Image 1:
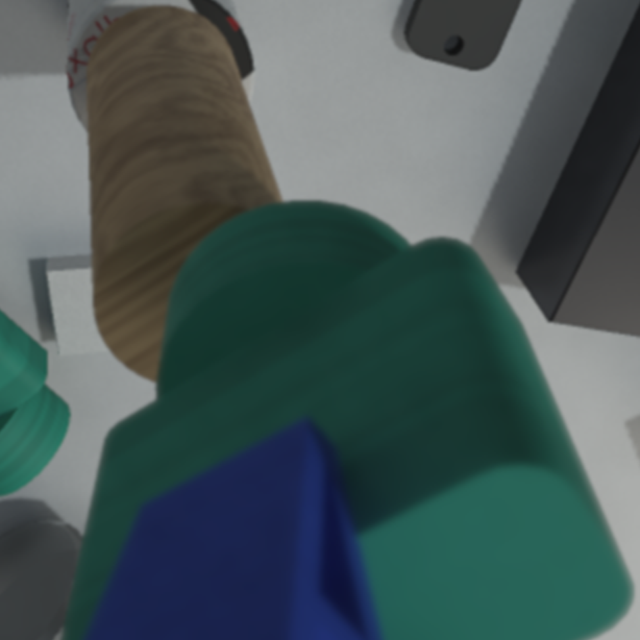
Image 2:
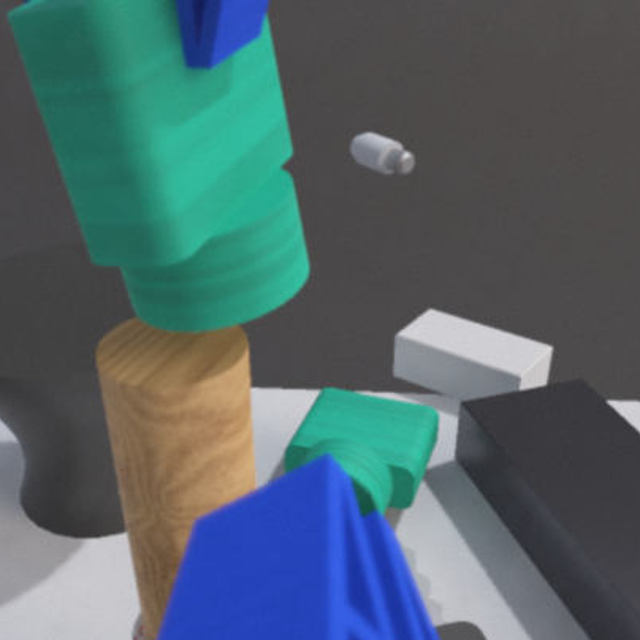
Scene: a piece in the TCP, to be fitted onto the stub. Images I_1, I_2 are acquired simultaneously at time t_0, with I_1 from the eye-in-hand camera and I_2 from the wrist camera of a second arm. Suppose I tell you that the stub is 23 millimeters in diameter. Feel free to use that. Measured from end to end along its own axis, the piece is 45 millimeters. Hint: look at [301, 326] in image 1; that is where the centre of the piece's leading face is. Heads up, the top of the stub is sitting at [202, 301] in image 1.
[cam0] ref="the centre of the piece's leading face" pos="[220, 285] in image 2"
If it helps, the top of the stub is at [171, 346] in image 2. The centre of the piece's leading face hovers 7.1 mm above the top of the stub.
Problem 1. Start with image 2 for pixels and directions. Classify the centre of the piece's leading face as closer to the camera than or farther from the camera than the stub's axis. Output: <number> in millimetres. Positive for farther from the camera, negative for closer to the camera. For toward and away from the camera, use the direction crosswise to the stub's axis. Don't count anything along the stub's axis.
5

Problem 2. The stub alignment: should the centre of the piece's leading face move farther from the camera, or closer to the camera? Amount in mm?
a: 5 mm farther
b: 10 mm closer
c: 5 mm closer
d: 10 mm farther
c

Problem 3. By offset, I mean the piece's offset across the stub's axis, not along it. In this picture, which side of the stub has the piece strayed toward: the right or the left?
It has strayed toward the right.

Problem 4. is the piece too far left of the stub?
no

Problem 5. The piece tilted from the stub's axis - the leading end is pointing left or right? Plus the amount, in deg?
right, 9.1°

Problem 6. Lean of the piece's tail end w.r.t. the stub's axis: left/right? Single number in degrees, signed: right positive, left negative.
-9.1
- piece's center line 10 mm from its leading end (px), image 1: [305, 378]
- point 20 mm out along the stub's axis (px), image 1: [223, 419]
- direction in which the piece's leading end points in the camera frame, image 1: [0.02, -0.55, 0.84]
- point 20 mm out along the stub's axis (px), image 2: [157, 221]
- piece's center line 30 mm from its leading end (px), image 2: [168, 85]
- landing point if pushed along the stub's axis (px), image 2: [223, 326]
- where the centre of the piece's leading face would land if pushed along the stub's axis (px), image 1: [290, 289]
